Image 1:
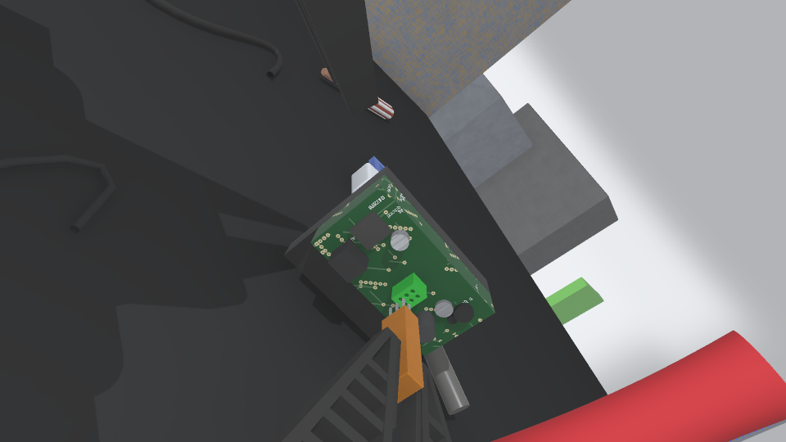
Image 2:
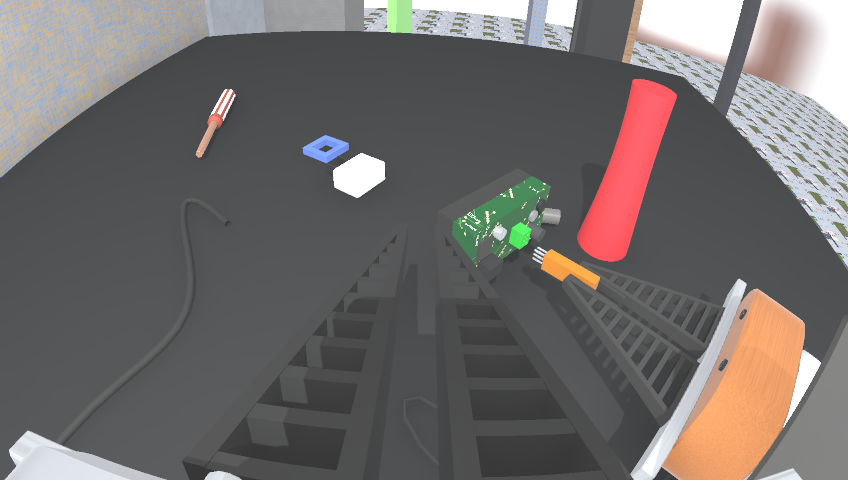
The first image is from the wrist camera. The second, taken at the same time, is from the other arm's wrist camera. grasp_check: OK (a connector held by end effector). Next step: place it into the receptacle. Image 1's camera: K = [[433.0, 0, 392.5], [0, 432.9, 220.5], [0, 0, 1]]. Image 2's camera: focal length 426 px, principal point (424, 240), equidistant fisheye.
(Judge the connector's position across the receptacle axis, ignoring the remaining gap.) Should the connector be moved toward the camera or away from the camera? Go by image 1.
away from the camera
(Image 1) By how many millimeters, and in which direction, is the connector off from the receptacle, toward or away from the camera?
2.7 mm toward the camera
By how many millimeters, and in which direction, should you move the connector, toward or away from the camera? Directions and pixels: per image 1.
2.7 mm away from the camera
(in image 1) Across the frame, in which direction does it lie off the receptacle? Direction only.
left
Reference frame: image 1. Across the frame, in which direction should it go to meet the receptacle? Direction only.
right
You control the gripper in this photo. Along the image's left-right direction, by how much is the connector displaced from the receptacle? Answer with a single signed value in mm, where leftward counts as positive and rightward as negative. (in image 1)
+2.8 mm
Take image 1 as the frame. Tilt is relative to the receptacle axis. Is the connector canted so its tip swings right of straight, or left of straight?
Left
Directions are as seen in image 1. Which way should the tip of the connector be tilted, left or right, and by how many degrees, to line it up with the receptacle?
Right, 3 degrees
